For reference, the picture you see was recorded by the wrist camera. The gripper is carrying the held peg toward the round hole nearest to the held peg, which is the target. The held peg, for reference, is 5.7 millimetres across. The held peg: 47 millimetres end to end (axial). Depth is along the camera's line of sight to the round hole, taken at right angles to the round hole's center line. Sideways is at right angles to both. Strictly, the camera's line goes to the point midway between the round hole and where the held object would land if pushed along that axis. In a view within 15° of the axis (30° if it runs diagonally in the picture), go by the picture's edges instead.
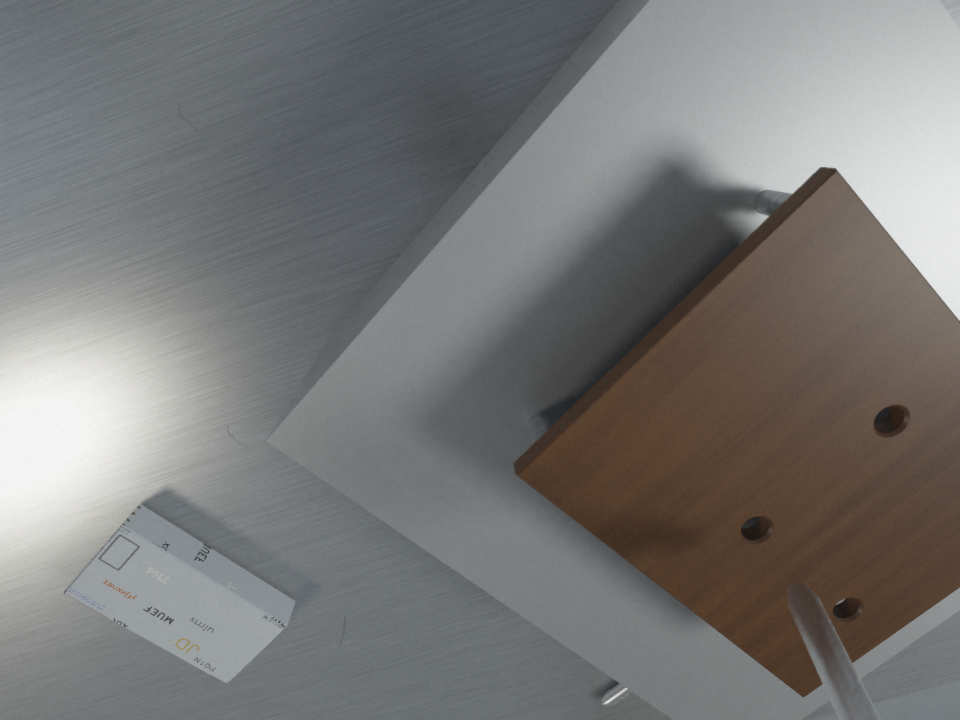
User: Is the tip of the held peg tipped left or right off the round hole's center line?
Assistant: Right
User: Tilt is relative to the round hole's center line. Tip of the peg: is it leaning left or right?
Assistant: Right.
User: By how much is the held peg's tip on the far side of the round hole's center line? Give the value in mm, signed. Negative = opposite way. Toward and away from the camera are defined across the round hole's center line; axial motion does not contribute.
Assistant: 2.8
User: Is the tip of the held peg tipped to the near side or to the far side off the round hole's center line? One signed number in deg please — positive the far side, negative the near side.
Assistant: -4
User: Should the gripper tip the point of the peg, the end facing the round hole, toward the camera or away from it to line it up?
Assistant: Away from it
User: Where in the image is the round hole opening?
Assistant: (756, 530)
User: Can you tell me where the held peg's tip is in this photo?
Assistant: (796, 588)
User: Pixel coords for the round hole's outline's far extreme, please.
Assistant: (763, 539)
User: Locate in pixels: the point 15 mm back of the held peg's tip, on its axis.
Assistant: (832, 662)
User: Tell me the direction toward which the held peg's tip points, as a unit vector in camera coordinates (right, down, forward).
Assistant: [0.07, -0.51, 0.86]
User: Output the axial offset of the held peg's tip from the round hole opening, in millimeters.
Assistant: 14.3
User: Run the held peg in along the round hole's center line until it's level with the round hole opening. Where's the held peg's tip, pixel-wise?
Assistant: (760, 540)
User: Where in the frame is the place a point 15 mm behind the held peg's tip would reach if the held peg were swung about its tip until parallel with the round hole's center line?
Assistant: (846, 652)
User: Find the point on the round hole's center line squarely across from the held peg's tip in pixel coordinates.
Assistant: (793, 577)
